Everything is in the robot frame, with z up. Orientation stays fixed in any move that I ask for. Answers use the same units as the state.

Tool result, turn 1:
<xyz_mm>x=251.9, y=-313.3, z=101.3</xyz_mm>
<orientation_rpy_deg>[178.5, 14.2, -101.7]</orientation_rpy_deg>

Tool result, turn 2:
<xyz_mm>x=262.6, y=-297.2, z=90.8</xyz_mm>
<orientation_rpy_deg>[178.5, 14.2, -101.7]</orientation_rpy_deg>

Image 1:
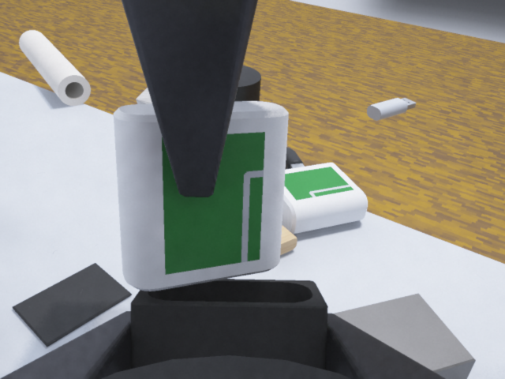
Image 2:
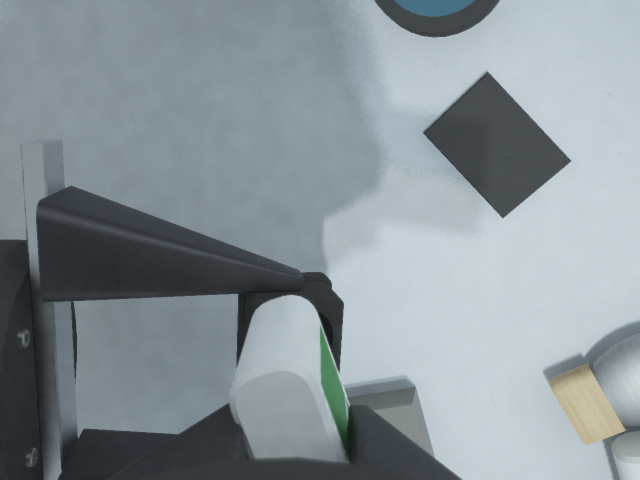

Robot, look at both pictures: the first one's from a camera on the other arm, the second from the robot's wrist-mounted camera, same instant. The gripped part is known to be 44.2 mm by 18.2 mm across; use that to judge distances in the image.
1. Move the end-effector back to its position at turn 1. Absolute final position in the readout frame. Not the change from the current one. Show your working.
Now at x=262.6, y=-297.2, z=90.8
Move by x=-10.7, y=-16.1, z=10.5
x: 262.6 - 10.7 = 251.9
y: -297.2 - 16.1 = -313.3
z: 90.8 + 10.5 = 101.3
So: x=251.9, y=-313.3, z=101.3
